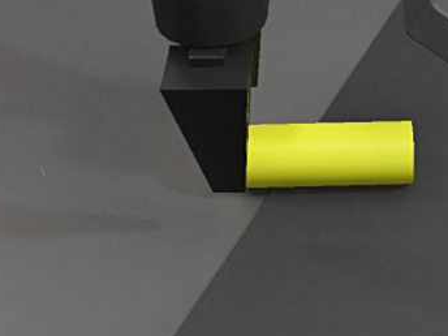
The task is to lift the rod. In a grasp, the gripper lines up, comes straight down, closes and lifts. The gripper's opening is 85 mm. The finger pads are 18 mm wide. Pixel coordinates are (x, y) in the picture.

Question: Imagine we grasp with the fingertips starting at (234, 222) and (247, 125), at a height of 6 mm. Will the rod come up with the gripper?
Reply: Yes.
